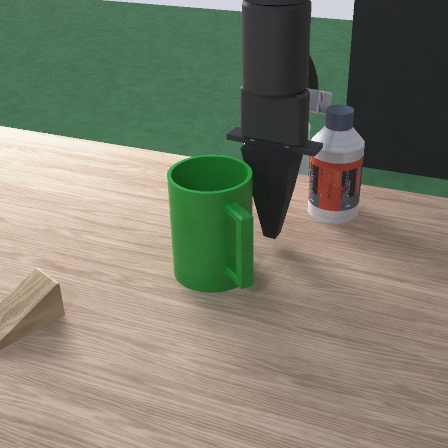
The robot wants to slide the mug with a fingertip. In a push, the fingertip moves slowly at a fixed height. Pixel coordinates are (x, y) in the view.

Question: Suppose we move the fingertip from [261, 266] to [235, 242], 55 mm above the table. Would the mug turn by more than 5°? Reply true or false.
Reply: false
